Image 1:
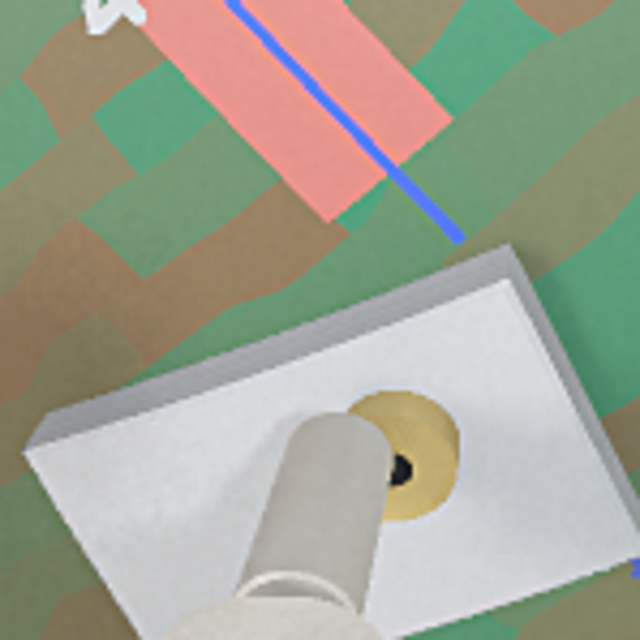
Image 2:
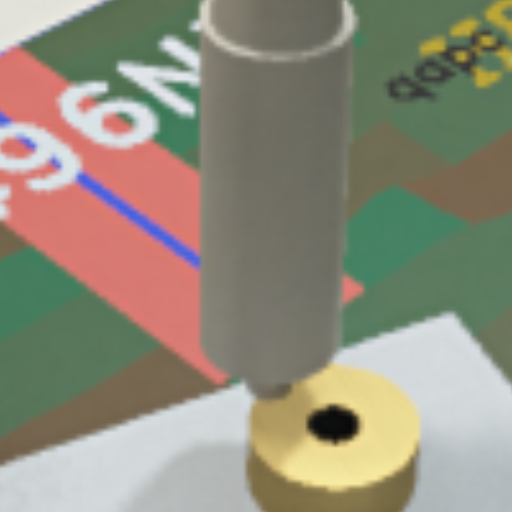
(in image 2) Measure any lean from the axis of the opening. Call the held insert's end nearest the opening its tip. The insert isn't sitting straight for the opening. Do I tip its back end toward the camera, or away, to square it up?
Toward
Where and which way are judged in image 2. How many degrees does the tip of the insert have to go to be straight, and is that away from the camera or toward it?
2.8°, away from the camera
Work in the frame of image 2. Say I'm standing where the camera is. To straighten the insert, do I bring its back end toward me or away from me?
Toward
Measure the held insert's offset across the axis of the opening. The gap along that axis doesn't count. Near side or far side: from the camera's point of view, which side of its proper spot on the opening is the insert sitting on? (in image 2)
Far side
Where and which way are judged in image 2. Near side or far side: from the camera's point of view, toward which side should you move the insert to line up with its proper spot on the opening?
Near side
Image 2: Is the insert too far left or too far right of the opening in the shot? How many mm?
Left, 6.3 mm
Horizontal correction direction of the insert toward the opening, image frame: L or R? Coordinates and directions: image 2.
R
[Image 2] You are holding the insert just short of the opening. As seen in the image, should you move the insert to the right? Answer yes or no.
Yes
